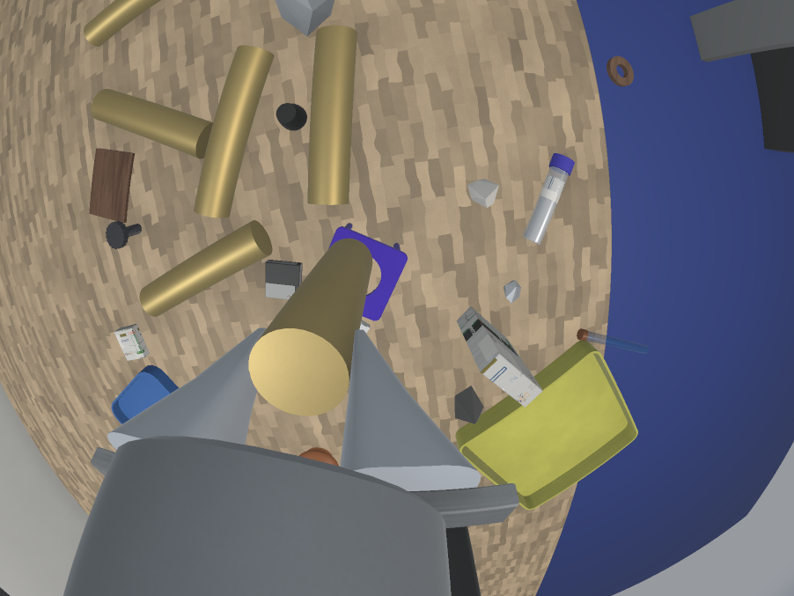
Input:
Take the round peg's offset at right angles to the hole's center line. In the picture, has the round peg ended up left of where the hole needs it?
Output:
Yes

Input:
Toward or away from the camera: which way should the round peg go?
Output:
Away from the camera

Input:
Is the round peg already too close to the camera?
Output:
Yes

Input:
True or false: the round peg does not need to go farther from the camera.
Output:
False
